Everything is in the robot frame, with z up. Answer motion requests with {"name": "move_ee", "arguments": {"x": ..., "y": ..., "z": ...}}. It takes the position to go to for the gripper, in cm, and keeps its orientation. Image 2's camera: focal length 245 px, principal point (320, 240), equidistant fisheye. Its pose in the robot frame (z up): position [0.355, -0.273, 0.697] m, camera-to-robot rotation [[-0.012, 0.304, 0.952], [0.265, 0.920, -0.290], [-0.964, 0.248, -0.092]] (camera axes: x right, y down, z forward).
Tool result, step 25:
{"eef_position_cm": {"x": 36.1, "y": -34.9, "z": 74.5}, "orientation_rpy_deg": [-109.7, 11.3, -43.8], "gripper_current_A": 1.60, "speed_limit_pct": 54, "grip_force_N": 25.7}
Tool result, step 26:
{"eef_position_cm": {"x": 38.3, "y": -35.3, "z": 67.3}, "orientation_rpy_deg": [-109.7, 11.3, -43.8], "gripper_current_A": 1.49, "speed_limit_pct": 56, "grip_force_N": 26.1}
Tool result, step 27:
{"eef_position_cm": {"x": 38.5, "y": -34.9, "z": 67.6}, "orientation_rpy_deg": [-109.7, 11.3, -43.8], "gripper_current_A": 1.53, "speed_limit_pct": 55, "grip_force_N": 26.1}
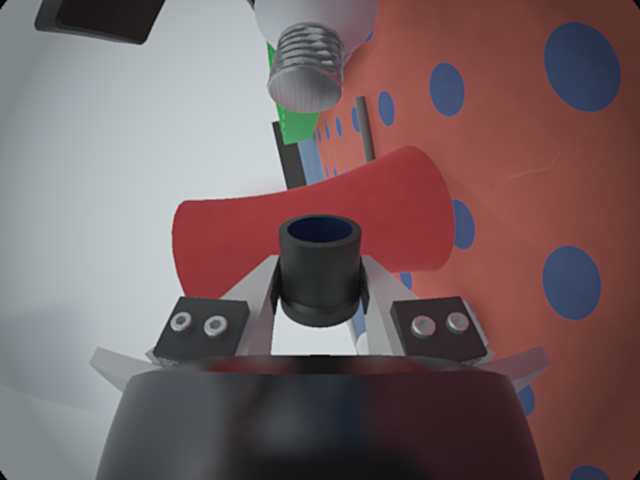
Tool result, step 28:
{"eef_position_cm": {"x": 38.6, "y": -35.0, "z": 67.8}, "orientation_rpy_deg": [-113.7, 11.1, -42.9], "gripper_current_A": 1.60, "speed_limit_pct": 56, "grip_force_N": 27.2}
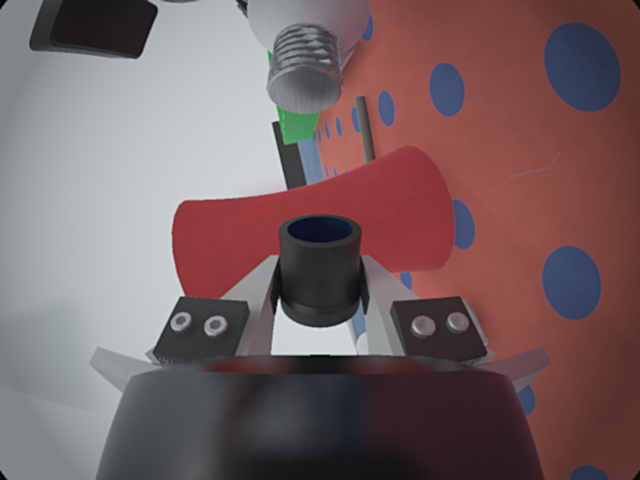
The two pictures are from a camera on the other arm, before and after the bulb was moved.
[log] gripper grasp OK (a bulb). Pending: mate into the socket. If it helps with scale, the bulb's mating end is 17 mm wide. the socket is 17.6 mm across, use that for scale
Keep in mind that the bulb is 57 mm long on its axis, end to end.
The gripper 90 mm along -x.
{"name": "move_ee", "arguments": {"x": 29.6, "y": -35.0, "z": 67.8}}
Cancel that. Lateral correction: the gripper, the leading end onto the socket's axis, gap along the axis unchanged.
{"name": "move_ee", "arguments": {"x": 38.9, "y": -35.2, "z": 67.4}}
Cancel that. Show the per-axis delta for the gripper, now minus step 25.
{"x": 2.5, "y": -0.1, "z": -6.7}
